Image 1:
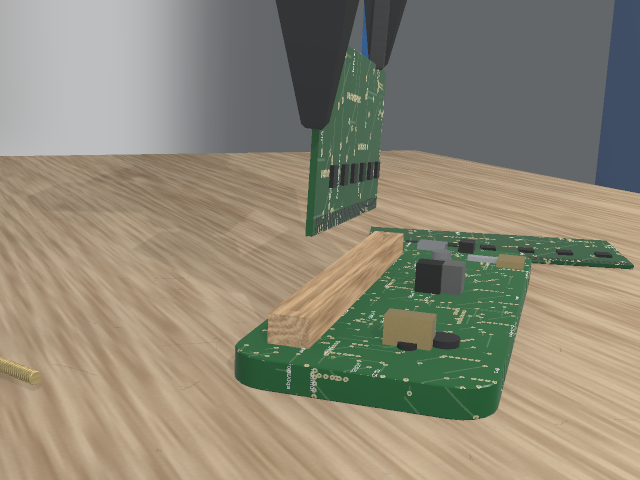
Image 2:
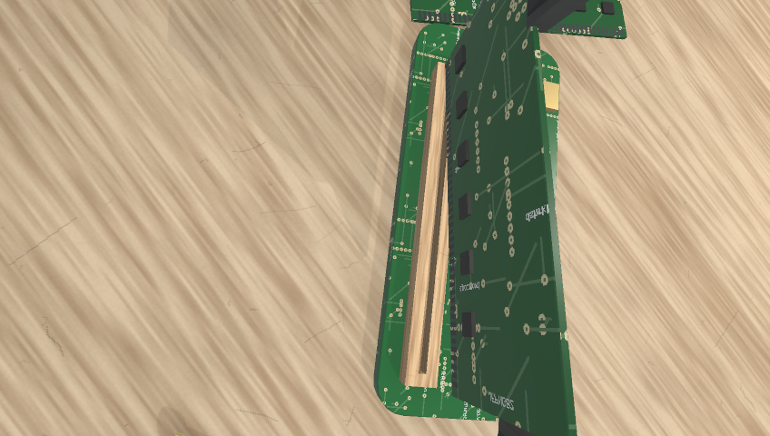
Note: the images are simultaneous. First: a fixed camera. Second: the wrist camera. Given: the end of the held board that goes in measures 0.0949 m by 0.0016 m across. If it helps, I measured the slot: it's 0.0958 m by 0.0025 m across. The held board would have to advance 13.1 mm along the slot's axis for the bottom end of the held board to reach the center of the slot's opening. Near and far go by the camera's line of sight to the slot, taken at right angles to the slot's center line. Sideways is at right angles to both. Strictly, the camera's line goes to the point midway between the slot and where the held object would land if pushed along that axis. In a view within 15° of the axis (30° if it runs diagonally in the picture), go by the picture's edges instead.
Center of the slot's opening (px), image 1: (349, 265)
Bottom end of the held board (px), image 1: (347, 219)
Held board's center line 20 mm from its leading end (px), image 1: (353, 145)
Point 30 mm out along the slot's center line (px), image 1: (354, 156)
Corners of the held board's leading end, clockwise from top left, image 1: (307, 235), (370, 208), (374, 208), (314, 236)
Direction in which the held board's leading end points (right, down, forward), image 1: [-0.07, 0.99, 0.12]
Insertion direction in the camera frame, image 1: [-0.04, 0.98, 0.20]
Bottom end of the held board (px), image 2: (450, 211)
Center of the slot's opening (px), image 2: (437, 212)
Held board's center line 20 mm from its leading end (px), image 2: (482, 187)
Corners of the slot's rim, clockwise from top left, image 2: (446, 78), (453, 79), (426, 368), (418, 367)
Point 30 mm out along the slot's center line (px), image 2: (479, 189)
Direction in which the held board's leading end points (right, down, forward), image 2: [-0.22, 0.25, 0.94]
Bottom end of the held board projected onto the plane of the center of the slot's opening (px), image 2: (435, 219)
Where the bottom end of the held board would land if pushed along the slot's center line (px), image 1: (345, 266)

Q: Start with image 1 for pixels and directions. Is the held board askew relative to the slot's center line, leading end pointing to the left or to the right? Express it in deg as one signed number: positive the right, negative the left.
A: -1

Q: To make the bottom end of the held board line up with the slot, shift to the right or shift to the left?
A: Right

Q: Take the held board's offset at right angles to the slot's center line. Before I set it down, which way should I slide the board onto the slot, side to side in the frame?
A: Right

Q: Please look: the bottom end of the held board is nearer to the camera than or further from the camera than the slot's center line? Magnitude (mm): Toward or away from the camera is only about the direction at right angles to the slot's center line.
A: 2 mm nearer

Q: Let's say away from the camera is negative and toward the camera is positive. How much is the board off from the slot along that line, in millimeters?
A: +2 mm

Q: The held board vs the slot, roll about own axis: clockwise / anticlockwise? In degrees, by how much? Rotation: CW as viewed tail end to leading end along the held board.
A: 4 degrees anticlockwise

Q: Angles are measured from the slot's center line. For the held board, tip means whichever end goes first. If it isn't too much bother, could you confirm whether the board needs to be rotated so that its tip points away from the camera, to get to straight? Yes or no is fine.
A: Yes
